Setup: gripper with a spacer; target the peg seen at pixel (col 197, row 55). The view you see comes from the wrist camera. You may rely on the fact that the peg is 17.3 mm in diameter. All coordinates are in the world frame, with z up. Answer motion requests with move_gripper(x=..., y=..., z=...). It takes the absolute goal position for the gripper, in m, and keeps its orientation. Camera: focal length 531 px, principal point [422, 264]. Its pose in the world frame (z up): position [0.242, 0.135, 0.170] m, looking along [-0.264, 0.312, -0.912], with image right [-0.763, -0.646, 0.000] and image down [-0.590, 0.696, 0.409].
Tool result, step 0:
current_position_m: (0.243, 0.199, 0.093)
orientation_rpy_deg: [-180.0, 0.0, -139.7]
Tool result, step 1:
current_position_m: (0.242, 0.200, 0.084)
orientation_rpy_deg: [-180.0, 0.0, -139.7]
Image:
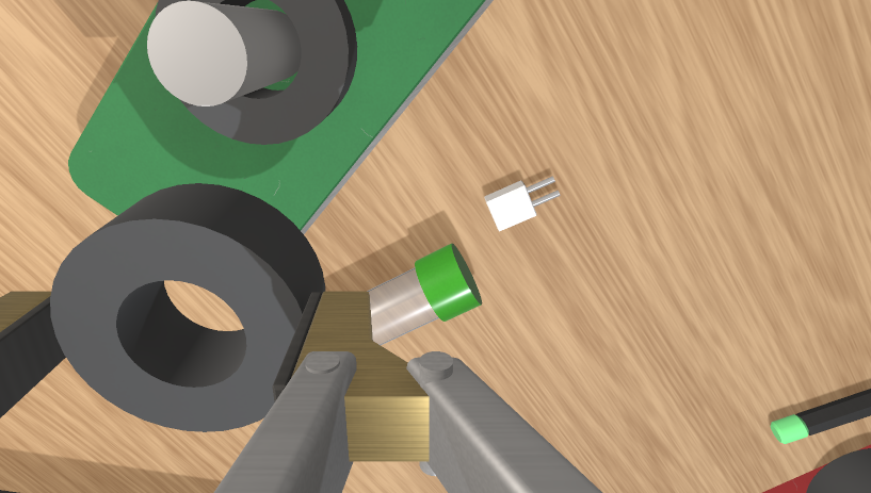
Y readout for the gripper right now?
0.200
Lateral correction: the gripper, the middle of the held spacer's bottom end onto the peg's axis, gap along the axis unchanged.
move_gripper(x=0.269, y=0.164, z=0.084)
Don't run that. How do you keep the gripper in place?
move_gripper(x=0.242, y=0.200, z=0.084)
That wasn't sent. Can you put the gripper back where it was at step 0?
move_gripper(x=0.243, y=0.199, z=0.093)
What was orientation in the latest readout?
[-180.0, 0.0, -139.7]
